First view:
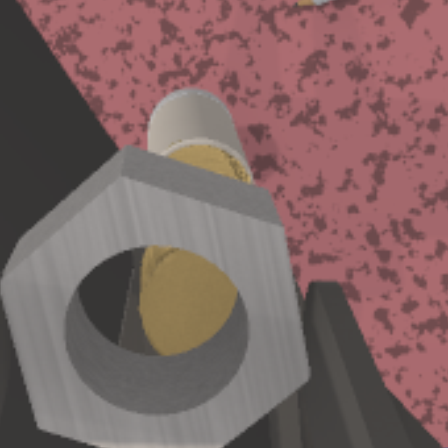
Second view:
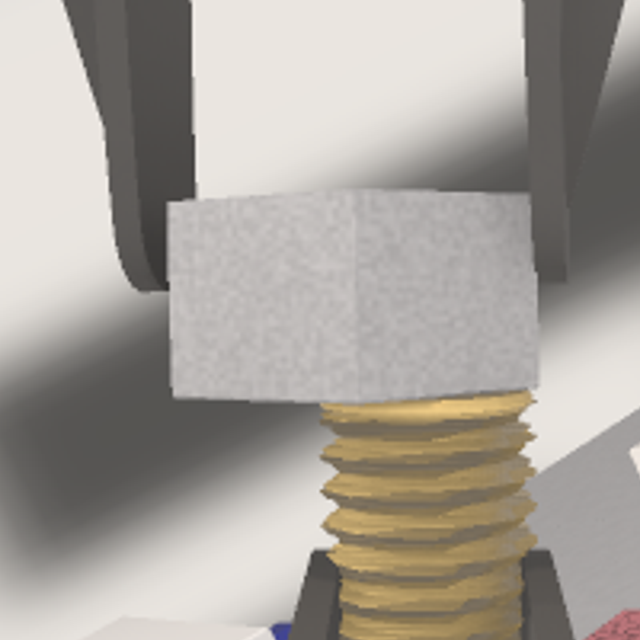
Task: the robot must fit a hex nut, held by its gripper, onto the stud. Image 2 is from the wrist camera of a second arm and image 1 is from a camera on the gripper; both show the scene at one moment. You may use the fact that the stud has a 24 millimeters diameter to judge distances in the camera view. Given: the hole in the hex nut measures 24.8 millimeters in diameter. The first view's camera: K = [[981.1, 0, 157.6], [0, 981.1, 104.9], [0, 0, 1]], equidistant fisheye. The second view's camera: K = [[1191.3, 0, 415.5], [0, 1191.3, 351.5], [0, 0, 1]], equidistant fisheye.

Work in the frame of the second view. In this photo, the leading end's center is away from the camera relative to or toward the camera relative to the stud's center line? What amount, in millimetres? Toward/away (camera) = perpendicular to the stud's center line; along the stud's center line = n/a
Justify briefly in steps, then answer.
The second view: leading end at (354, 384), stud at (426, 390)
The first view: leading end at (157, 282), stud at (215, 311)
Let g be the gap along the axis, d the offset away from the second view's camera, and s the offset to the right in the second view
s ≈ -8.0 mm
In the second view it looks 0.8 mm out along the axis: 1.0 g + 0.1 d = 0.8
In the first view it looks -5.5 mm out along the axis: 0.37 g - 0.93 d - 0.02 s = -5.5
Solving: g = 0.2 mm, d = 6.2 mm
So: Away, 6.2 mm
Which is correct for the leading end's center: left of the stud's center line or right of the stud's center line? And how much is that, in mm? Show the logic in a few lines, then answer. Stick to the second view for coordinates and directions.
Leading end at (354, 384), stud at (426, 390)
Gap along the axis ≈ 0.2 mm
Pushed straight on, it lands at (354, 386)
Its miss has a component of 72.0 px left
Scale that way ≈ 9.04 px/mm
Offset = 72.0 / 9.04 = 8.0 mm
So: Left, 8.0 mm
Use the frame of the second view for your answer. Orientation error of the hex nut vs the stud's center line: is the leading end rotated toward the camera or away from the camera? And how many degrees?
0 degrees
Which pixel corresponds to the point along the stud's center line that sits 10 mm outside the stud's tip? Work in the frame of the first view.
(218, 336)
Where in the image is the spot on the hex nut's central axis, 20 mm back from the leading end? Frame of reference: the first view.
(156, 332)
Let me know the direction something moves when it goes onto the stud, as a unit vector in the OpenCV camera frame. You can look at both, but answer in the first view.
[0.01, -0.17, 0.99]
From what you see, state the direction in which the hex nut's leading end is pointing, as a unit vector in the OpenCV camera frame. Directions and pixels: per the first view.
[0.01, -0.16, 0.99]
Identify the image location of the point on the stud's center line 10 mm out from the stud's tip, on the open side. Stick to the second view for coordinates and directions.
(424, 297)
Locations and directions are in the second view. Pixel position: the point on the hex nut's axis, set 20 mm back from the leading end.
(350, 207)
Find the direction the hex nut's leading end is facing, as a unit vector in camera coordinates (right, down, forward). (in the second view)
[0.02, 1.00, 0.06]
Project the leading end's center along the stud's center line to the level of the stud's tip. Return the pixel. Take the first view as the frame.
(157, 281)
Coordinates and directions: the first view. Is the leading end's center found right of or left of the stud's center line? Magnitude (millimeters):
Left, 8.5 mm
